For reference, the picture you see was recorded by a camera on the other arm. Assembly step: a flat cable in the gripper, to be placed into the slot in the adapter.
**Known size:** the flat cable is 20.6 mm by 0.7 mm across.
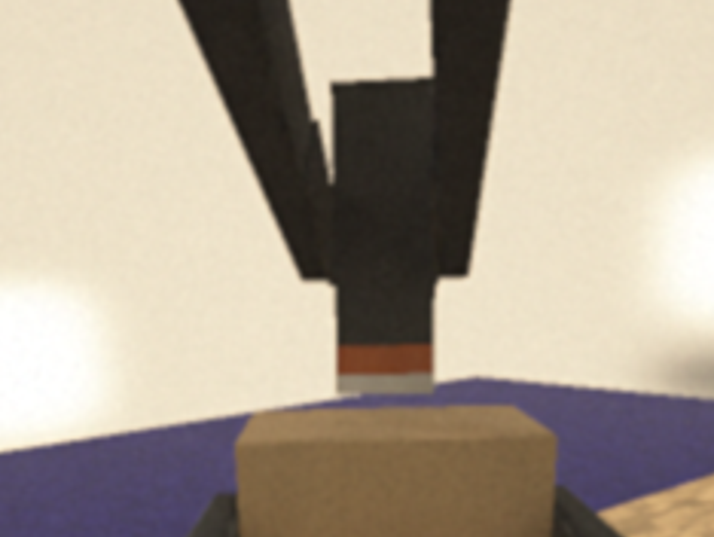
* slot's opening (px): (387, 420)
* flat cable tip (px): (384, 393)
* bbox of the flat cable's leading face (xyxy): [337, 392, 433, 394]
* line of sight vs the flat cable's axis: 81.7 deg

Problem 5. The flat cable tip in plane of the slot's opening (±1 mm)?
no
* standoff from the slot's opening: 5.3 mm
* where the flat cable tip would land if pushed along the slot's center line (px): (384, 418)
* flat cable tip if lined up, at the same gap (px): (387, 395)
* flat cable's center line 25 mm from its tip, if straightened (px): (384, 270)

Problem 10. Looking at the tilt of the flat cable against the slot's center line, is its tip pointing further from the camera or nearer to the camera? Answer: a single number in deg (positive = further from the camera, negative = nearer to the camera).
0.0

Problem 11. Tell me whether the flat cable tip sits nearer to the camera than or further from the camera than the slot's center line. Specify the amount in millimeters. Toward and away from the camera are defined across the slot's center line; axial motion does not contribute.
Hard to tell from this view: probably between 8.0 mm nearer and 7.0 mm further. A closer look or another angle would help.

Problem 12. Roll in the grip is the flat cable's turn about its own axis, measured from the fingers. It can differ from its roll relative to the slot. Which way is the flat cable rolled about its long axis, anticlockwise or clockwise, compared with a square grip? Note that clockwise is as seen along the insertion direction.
anticlockwise
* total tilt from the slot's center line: 0.1 deg
